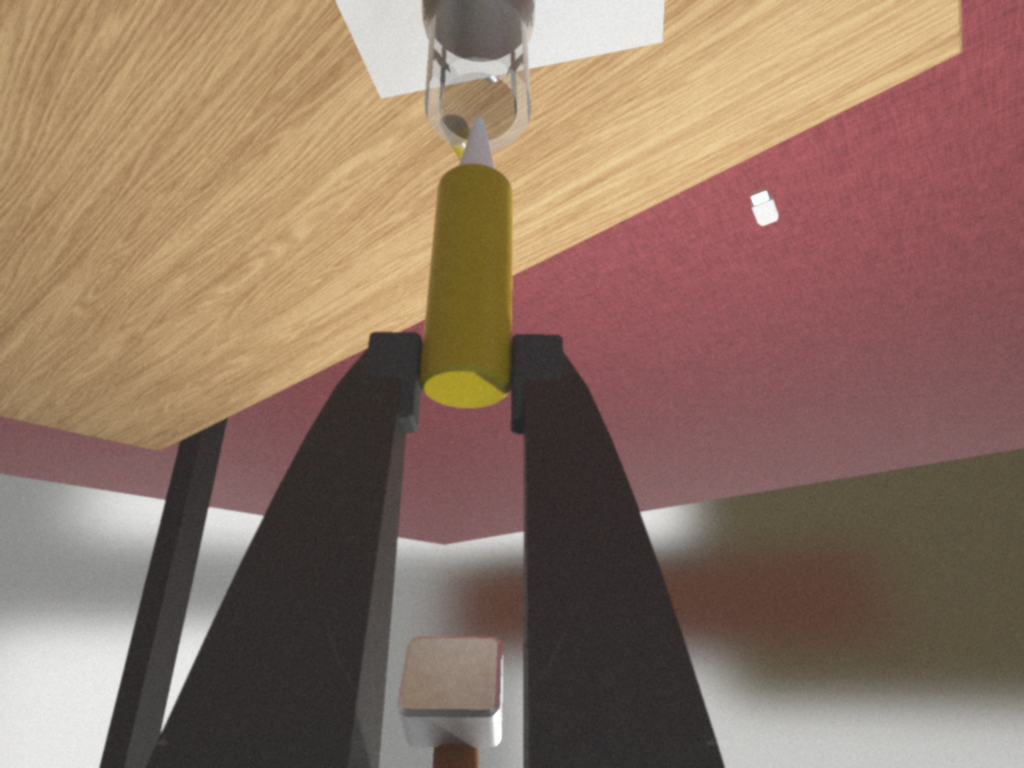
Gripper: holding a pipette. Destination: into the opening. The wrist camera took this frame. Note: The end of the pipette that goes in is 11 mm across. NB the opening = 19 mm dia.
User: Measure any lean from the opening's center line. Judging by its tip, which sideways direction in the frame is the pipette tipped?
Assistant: Right
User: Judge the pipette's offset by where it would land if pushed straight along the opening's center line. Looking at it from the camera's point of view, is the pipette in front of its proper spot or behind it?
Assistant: behind
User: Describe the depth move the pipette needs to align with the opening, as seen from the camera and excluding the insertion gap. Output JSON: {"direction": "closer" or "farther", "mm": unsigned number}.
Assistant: {"direction": "closer", "mm": 1.7}
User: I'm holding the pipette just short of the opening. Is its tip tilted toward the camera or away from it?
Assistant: Away from the camera.
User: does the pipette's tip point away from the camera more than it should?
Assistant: yes
